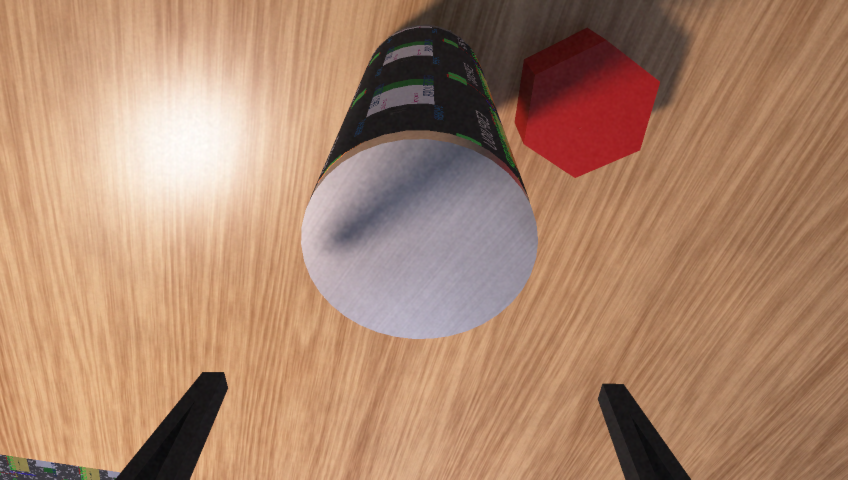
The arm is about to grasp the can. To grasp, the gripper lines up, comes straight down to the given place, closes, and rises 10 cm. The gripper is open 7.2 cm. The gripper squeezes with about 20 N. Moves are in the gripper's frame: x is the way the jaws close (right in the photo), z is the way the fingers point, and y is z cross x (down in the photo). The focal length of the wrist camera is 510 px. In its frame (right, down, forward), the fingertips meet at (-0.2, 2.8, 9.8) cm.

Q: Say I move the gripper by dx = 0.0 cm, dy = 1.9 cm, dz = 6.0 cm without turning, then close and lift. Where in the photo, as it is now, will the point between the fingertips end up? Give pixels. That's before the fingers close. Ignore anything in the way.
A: (417, 281)

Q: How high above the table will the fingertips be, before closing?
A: 10.2 cm

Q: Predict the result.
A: The fingers miss it, and close on air.

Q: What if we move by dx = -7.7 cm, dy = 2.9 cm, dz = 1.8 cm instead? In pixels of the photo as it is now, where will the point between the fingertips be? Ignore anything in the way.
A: (104, 403)

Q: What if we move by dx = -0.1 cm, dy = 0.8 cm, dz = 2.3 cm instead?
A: (411, 334)
